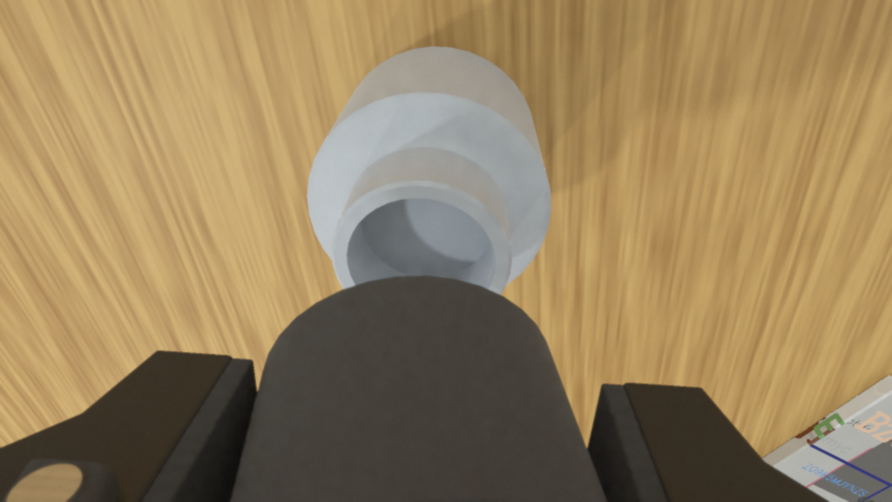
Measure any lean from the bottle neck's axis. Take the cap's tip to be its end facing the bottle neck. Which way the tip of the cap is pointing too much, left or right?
It points too much to the left.

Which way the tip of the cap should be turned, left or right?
It should be turned to the right.

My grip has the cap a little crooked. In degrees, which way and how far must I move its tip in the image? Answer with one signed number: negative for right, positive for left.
-8°

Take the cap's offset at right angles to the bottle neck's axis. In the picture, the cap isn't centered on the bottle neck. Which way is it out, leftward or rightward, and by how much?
Rightward, 1.0 mm

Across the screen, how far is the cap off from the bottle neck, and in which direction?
1.0 mm to the right

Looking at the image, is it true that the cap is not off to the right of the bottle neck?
No
